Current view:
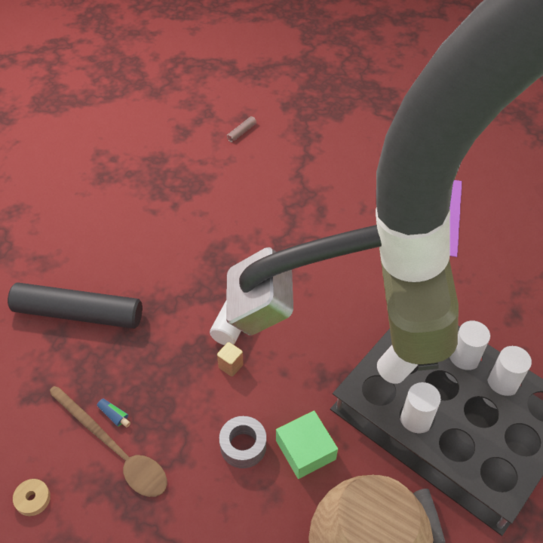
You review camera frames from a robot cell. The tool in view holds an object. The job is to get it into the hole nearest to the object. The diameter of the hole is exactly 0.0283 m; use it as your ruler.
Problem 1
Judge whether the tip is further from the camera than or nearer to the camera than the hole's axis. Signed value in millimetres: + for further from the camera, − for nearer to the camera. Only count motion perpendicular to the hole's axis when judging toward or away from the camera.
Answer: +5.1

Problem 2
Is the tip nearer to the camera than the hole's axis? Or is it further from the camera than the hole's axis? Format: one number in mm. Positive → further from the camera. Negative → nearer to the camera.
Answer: +5.1

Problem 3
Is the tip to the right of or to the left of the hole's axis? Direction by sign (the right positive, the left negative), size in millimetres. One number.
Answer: +5.0

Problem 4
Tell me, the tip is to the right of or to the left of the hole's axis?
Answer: right

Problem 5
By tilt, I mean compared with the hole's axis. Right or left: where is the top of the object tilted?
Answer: right

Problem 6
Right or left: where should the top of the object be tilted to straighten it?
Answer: left
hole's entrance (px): (379, 390)
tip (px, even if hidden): (390, 370)
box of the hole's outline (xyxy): [361, 375, 396, 405]
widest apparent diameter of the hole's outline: 35 px
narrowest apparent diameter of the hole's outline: 30 px
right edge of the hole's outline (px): (395, 394)
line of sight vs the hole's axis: 29°
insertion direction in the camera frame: [0.00, 0.60, 0.80]
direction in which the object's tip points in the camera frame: [-0.35, 0.60, 0.72]
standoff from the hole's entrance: 26.9 mm
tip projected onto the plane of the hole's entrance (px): (386, 386)
